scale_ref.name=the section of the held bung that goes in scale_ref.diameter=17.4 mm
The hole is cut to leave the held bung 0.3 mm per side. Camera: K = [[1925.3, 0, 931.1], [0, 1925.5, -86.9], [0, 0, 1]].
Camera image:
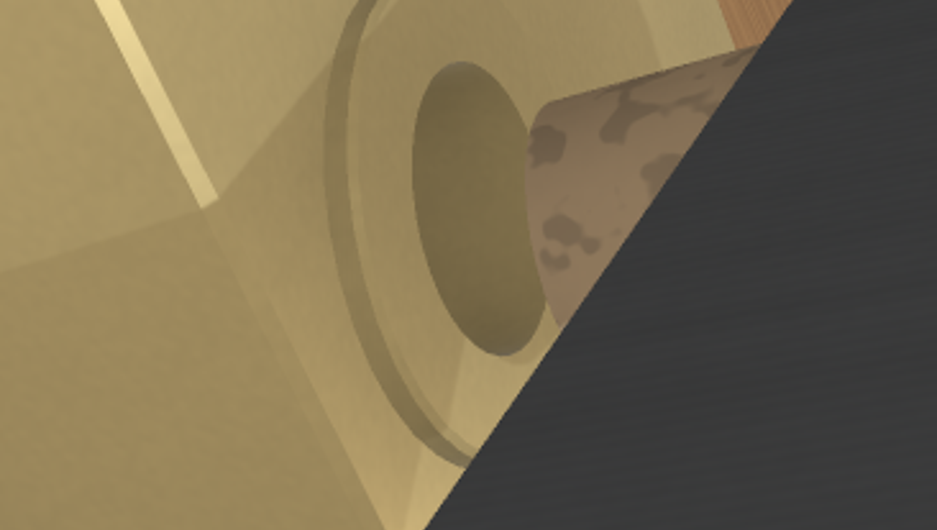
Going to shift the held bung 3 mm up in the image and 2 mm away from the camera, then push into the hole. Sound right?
No. Tilt the held bung's tail end 3° towards the camera, pivoting on its tip. Then make that move, and guide it straight in.

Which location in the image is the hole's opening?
[486, 206]

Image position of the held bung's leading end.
[582, 235]

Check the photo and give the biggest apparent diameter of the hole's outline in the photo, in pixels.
298 px

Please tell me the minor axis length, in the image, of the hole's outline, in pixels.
131 px

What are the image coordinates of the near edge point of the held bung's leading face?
[532, 247]

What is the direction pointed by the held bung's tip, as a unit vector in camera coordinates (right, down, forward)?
[-0.96, 0.24, 0.14]

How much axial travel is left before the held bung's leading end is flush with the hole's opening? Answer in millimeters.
7 mm

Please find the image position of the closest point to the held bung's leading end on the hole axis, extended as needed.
[587, 185]

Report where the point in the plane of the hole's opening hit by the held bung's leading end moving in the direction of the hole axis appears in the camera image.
[479, 256]
